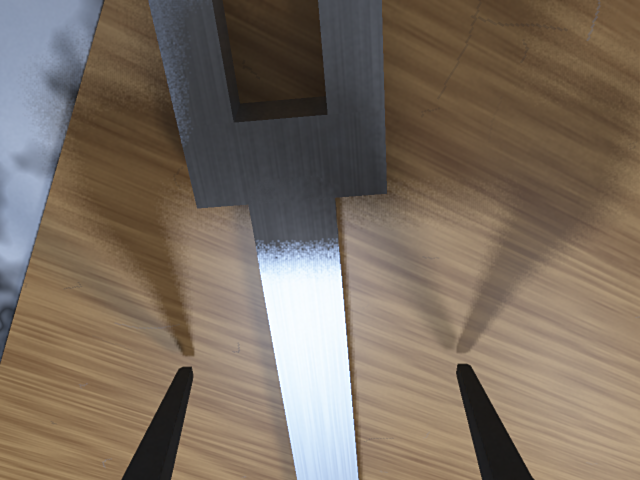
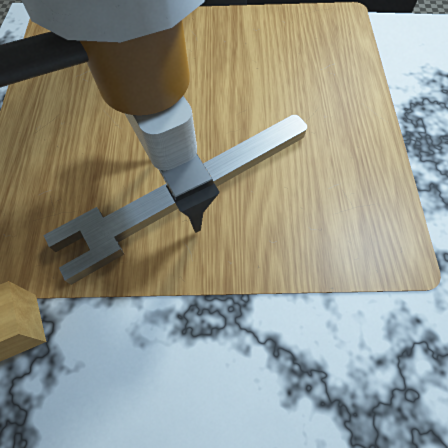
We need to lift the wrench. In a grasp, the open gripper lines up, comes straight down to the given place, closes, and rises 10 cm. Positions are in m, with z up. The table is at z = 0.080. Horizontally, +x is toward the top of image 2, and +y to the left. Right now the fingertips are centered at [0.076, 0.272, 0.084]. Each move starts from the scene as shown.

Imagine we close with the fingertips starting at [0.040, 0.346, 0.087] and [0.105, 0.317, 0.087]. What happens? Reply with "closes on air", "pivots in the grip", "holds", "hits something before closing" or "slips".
hits something before closing

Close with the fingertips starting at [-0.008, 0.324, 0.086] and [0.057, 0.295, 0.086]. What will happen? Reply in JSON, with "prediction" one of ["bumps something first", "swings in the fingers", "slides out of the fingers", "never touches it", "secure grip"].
{"prediction": "bumps something first"}

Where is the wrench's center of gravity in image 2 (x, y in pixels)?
[178, 192]

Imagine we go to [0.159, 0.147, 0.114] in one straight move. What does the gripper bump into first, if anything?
Nothing

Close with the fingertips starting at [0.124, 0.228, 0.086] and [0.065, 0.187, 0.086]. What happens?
It swings in the fingers, since they grip too far from its center of mass.

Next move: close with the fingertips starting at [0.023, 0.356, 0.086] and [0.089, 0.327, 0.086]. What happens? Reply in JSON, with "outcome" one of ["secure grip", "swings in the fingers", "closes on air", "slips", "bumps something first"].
{"outcome": "swings in the fingers"}
